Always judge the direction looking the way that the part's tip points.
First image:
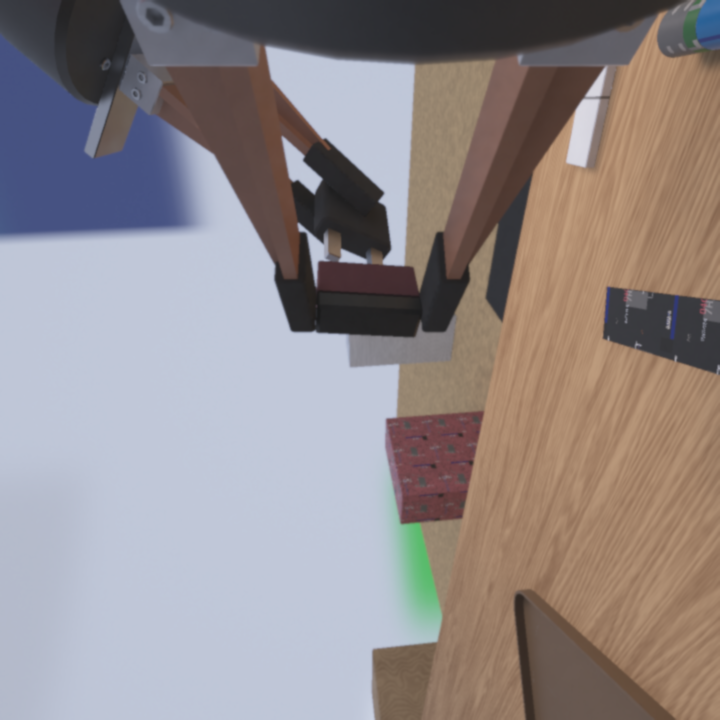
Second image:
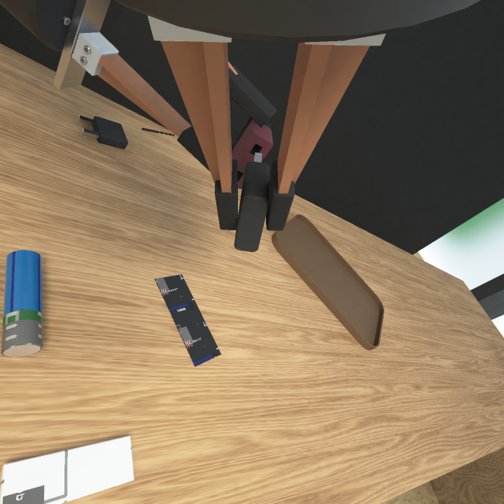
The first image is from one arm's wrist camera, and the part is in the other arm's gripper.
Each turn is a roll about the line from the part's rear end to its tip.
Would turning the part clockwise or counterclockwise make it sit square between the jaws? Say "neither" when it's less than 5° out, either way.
counterclockwise
